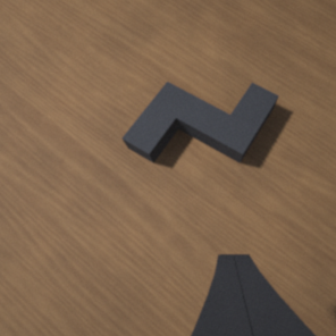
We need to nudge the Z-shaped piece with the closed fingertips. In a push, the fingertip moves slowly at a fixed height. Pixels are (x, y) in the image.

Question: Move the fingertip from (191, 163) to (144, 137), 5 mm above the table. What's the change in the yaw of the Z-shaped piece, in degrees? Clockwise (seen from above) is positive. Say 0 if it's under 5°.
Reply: 17
